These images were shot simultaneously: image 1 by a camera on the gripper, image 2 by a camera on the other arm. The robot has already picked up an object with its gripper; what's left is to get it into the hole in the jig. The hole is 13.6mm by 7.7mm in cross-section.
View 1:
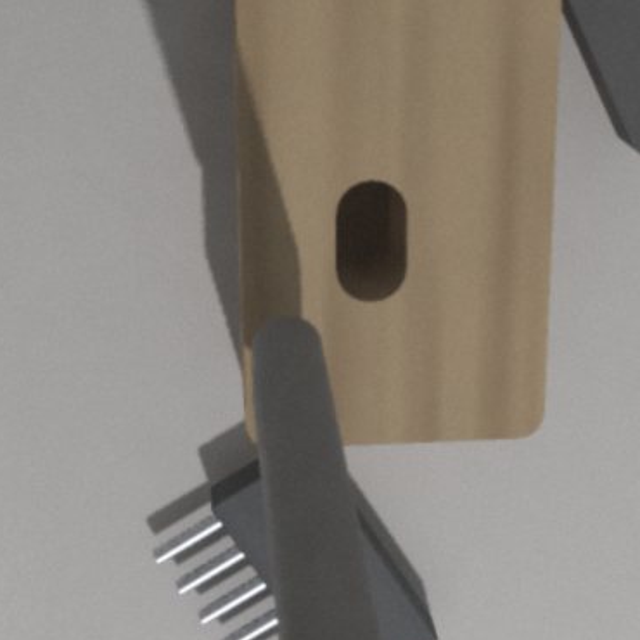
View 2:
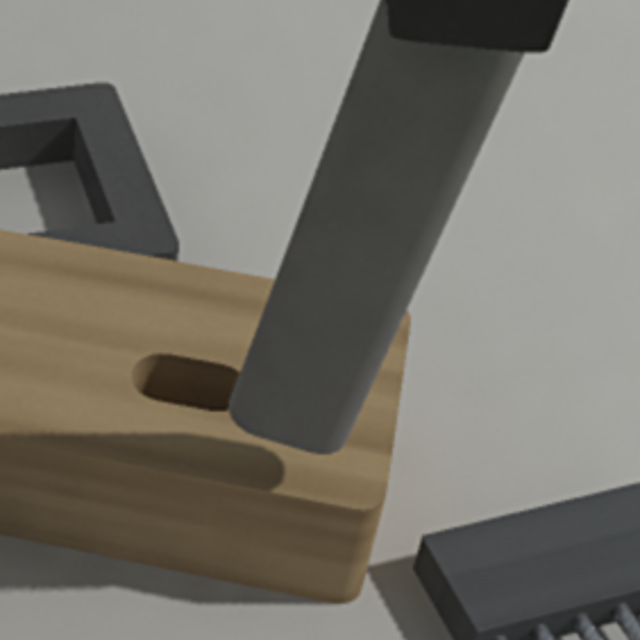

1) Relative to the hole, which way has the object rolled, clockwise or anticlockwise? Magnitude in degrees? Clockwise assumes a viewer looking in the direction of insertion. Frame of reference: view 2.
0 degrees

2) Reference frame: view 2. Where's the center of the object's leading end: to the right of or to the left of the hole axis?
Right

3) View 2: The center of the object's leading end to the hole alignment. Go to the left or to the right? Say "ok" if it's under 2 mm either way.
Left

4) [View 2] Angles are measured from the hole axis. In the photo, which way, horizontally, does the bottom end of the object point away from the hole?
Left

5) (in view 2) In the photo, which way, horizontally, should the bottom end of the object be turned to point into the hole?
Right

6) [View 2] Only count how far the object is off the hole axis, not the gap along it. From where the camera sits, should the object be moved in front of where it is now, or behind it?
behind
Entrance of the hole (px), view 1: (371, 241)
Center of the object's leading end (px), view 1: (287, 372)
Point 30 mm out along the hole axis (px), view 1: (410, 335)
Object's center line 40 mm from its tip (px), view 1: (324, 614)
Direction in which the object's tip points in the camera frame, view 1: [-0.11, -0.43, 0.90]
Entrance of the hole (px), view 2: (190, 382)
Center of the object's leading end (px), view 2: (288, 420)
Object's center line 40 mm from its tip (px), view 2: (406, 137)
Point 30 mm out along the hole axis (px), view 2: (215, 182)
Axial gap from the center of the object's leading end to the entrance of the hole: 7.2 mm
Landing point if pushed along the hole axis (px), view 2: (279, 464)
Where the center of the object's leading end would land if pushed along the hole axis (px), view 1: (283, 348)
